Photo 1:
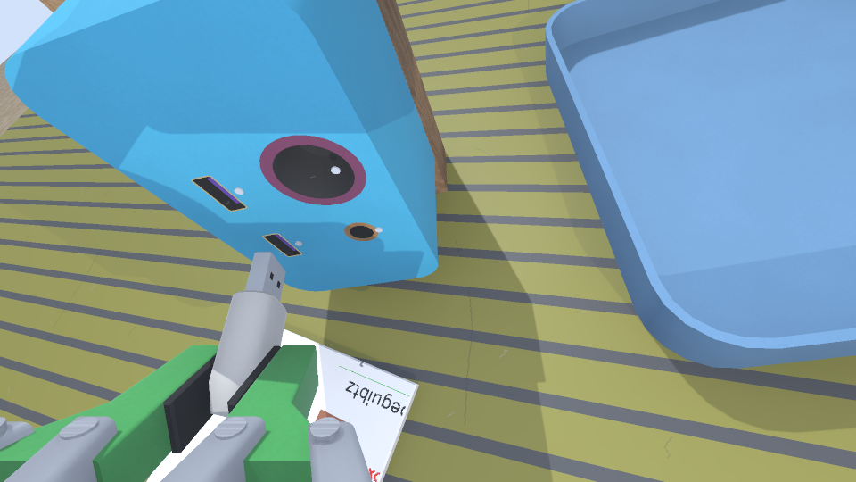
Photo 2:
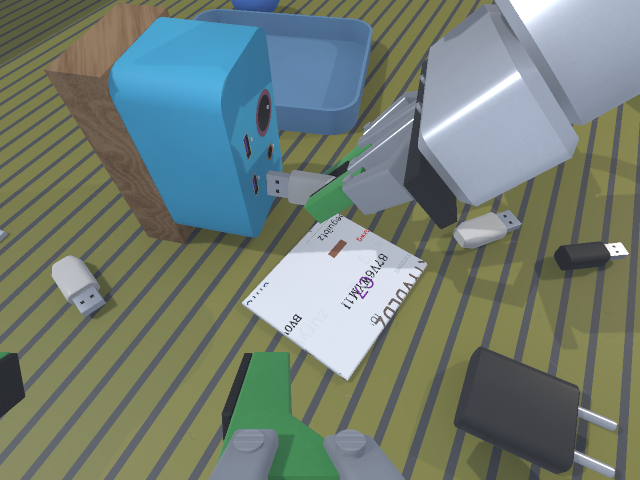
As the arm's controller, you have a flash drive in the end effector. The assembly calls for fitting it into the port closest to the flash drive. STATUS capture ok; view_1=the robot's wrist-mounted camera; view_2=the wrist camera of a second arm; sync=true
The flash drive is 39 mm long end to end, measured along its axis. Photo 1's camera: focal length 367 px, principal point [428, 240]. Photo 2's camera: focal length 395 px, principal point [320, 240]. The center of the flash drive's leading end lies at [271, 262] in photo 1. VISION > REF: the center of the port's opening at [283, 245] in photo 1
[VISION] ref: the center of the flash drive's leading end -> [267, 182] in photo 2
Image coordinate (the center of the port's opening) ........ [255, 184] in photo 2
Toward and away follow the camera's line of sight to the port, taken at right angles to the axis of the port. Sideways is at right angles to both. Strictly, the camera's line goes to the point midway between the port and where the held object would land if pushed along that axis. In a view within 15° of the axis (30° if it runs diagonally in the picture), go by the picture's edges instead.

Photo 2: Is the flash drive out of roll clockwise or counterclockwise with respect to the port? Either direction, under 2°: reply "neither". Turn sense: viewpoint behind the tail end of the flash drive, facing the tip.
clockwise
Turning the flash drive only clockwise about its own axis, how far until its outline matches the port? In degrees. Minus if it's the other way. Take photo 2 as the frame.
-16
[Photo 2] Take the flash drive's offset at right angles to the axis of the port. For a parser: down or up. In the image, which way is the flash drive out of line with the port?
up
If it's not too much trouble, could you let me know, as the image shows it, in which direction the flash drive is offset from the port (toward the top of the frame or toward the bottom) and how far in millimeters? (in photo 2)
Toward the top of the frame, 2.1 mm
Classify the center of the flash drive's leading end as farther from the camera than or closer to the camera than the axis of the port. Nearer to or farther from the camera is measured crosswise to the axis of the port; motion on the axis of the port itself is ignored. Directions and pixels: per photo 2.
closer
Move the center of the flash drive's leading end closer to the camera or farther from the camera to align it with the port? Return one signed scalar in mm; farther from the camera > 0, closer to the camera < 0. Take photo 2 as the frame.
2.5
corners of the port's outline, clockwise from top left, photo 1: [262, 236], [277, 233], [301, 254], [288, 256]
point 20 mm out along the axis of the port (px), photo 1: [269, 309]
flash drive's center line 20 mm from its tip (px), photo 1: [254, 332]
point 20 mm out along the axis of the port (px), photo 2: [292, 190]
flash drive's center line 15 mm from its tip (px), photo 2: [296, 187]
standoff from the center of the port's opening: 7.2 mm
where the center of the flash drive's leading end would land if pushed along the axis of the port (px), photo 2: [254, 180]
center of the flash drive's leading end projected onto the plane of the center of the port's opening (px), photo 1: [276, 240]
